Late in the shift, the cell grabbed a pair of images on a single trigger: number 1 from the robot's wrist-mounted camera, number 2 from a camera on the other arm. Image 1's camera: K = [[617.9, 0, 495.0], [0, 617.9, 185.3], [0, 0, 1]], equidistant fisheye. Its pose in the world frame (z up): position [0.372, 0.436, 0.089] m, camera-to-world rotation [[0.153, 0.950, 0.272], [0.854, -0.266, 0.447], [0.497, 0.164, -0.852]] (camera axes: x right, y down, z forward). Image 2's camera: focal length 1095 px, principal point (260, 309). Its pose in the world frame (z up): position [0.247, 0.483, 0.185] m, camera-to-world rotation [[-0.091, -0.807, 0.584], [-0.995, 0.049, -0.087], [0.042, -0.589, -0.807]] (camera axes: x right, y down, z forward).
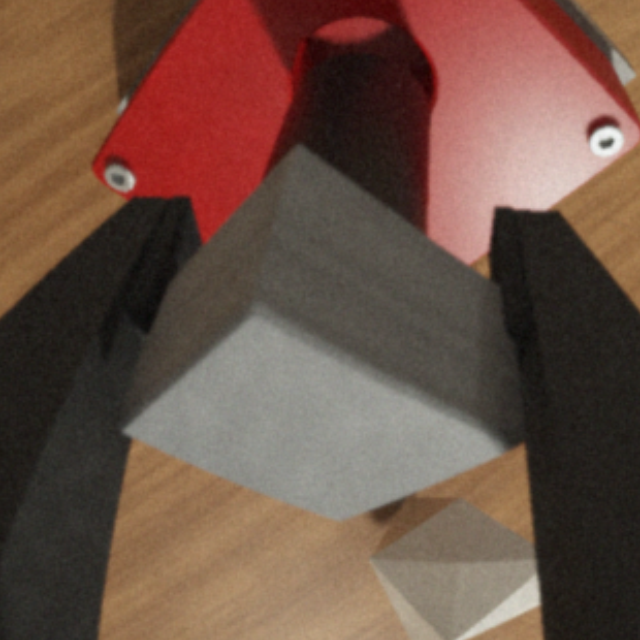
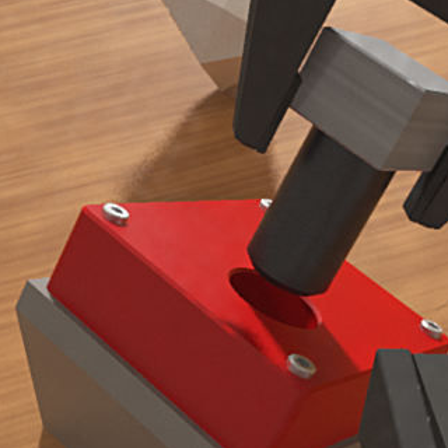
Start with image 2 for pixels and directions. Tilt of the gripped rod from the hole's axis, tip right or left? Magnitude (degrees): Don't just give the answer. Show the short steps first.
Tip at (283, 276)
30 mm back along its center line: (354, 147)
If it were straight, that would be at (354, 147)
The difference has a component of 0.4 px right
At about 5.22 px/mm, that's 0.4 / 5.22 = 0.1 mm
Its tail end leans asin(0.1 / 30) = 0° that way
Answer: 0 deg
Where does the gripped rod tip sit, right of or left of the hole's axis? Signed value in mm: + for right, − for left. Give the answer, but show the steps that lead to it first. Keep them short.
Tip at (283, 276), hole at (275, 297)
Gap along the axis ≈ 4.7 mm
Pushed straight in, it lands at (272, 295)
Its miss has a component of 3.7 px left
Scale that way ≈ 4.91 px/mm
Offset = 3.7 / 4.91 = 0.8 mm
Answer: -0.8
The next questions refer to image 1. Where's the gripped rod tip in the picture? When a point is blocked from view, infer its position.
(361, 108)
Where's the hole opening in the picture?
(361, 87)
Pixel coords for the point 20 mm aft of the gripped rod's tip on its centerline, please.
(342, 206)
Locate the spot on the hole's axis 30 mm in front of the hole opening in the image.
(330, 236)
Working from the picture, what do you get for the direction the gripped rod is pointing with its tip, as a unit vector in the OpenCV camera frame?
[-0.07, -0.62, 0.78]
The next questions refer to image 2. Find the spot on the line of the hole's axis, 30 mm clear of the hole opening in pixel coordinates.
(345, 171)
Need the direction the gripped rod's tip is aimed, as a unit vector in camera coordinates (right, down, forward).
[-0.45, 0.81, 0.38]
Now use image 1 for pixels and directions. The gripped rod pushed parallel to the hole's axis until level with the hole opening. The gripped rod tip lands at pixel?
(365, 91)
